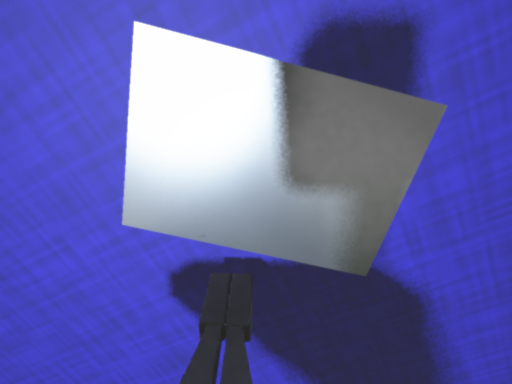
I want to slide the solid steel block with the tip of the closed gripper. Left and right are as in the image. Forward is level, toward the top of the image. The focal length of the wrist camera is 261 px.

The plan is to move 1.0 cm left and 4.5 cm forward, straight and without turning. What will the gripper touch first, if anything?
The solid steel block

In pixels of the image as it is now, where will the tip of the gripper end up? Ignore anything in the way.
(201, 180)

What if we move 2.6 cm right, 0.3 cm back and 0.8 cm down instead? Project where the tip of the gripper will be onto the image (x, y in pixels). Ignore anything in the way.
(289, 275)

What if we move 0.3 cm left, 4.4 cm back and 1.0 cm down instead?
(231, 335)

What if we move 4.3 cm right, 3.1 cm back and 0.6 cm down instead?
(324, 325)
